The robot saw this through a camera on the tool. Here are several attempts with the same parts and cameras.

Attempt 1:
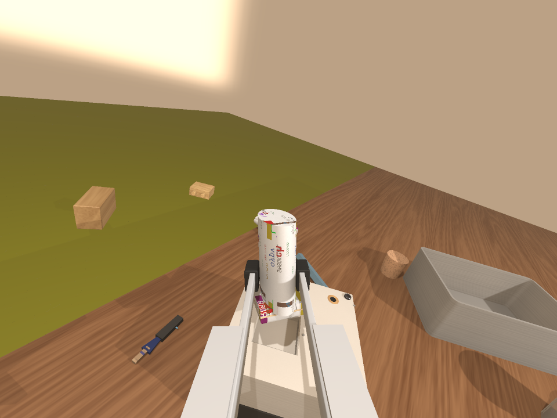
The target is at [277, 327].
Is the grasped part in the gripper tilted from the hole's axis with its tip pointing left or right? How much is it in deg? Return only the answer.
Right, 16 degrees
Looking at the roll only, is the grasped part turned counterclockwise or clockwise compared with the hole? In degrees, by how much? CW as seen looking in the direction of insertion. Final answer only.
Counterclockwise, 25 degrees
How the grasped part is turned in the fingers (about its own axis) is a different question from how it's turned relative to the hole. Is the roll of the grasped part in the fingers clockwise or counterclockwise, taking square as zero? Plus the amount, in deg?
Counterclockwise, 17 degrees
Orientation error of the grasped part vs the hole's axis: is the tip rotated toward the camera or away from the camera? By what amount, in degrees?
Toward, 10 degrees

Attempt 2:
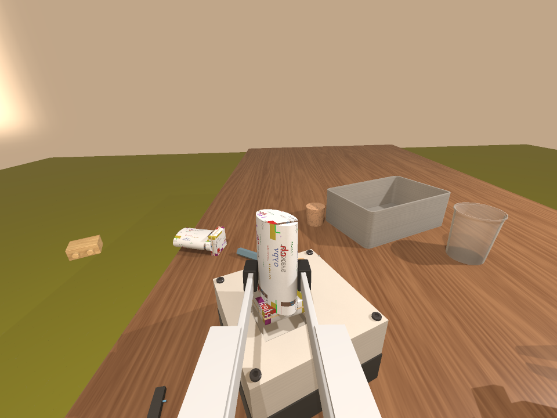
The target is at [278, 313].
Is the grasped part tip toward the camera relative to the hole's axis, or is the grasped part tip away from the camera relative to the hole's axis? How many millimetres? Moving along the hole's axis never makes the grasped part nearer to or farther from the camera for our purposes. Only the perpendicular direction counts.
Away, 2.1 mm
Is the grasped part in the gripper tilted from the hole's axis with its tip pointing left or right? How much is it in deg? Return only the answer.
Left, 2 degrees
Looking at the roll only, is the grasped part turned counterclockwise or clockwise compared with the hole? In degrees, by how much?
Counterclockwise, 1 degree
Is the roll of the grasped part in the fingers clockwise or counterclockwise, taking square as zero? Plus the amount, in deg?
Counterclockwise, 25 degrees
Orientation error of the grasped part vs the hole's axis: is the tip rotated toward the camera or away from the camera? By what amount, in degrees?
Toward, 10 degrees

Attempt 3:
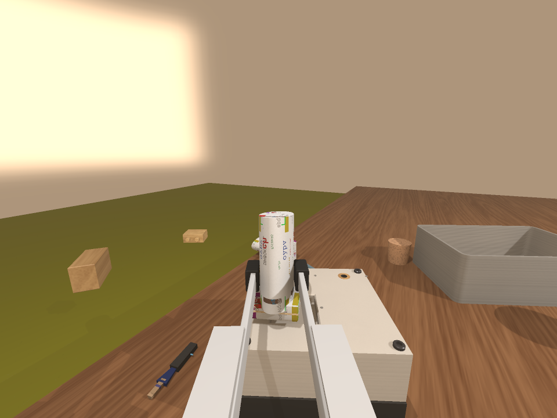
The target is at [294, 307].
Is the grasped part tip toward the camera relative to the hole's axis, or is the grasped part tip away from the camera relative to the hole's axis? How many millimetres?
Toward, 5.8 mm
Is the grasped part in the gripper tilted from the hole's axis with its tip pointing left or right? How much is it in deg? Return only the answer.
0 degrees
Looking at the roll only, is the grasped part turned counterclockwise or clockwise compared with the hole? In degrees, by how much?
Clockwise, 6 degrees
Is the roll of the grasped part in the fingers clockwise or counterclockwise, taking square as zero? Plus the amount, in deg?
Clockwise, 9 degrees
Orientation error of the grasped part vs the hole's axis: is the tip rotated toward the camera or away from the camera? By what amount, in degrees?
Toward, 9 degrees

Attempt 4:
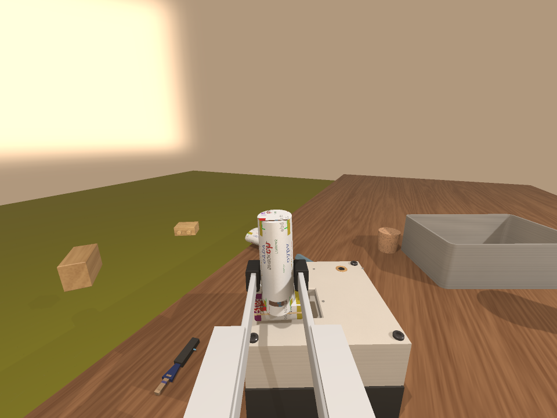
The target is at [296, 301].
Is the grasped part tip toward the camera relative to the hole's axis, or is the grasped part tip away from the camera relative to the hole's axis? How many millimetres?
Toward, 9.2 mm
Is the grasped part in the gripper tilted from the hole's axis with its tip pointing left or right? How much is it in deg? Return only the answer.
Right, 2 degrees
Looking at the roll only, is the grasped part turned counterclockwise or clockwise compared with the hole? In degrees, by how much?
0 degrees
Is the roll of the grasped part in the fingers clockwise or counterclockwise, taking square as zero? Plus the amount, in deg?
0 degrees
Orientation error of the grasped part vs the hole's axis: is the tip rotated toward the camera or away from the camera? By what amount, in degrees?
Toward, 7 degrees

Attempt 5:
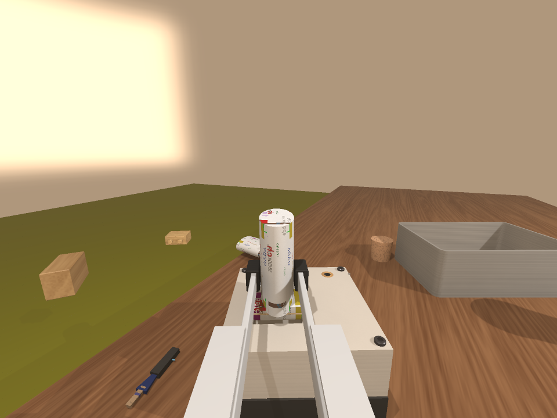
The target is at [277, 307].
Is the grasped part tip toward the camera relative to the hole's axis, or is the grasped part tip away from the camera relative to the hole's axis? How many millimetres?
0.0 mm
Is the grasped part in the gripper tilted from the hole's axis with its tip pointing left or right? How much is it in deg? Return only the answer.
0 degrees
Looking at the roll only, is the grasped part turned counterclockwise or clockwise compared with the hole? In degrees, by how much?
0 degrees
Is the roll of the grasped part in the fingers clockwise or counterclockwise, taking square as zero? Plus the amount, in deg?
0 degrees
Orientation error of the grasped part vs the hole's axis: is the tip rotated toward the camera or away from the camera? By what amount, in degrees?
0 degrees

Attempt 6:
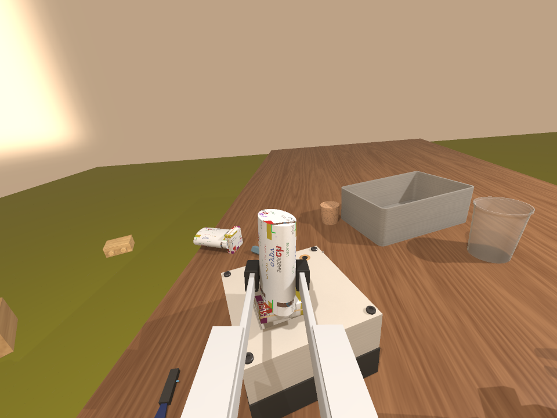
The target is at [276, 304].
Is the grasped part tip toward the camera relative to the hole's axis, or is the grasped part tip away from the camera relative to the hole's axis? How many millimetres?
Toward, 9.1 mm
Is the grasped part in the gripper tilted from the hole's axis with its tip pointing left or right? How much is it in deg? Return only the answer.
Left, 6 degrees
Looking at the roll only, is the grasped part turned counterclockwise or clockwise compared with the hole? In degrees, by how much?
Clockwise, 2 degrees
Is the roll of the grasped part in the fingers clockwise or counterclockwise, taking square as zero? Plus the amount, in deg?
Counterclockwise, 16 degrees
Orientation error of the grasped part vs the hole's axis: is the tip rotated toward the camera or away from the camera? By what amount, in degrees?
Toward, 9 degrees

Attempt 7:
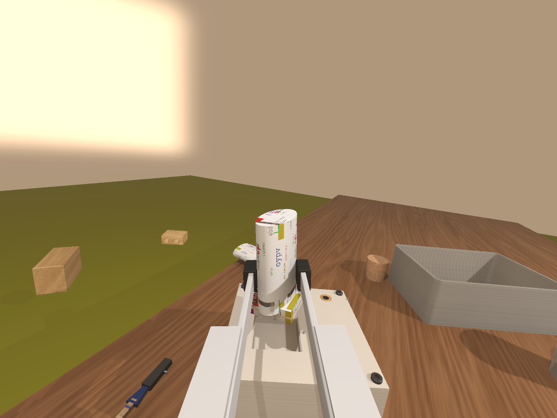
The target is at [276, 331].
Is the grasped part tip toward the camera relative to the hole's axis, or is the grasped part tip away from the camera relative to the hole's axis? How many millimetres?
Away, 3.3 mm
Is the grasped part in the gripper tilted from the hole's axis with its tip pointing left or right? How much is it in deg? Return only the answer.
Right, 5 degrees
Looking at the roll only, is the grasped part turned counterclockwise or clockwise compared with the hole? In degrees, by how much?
Clockwise, 24 degrees
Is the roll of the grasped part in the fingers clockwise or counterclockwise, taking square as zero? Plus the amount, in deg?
Clockwise, 24 degrees

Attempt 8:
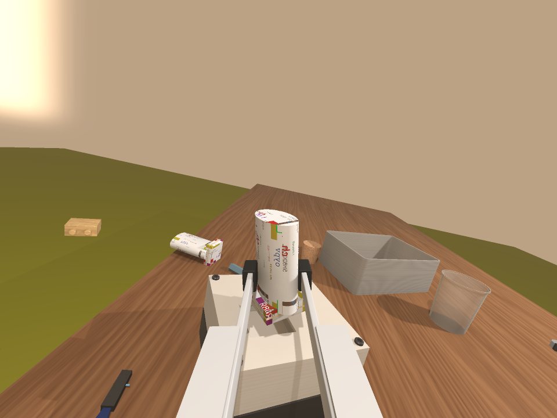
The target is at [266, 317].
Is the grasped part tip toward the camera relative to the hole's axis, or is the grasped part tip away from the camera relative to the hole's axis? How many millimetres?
Toward, 1.9 mm
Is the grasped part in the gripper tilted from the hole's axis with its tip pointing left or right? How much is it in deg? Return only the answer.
Right, 12 degrees
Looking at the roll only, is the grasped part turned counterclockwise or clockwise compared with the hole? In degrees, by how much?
Counterclockwise, 7 degrees
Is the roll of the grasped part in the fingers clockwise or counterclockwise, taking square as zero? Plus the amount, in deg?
Counterclockwise, 28 degrees
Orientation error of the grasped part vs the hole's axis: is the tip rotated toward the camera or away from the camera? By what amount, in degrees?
Away, 2 degrees
